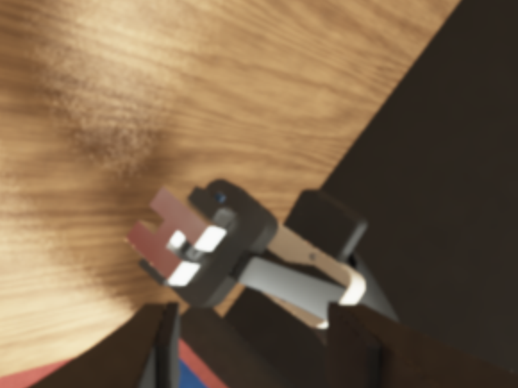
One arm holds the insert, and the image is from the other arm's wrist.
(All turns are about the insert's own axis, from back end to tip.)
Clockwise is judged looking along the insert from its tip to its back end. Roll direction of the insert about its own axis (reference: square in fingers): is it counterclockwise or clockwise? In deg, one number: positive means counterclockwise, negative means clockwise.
-6

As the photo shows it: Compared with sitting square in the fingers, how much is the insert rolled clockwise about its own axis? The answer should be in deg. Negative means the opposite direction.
6

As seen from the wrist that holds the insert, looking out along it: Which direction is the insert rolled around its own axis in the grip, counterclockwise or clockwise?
Counterclockwise

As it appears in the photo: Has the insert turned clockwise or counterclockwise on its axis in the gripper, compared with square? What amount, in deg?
Clockwise, 6°
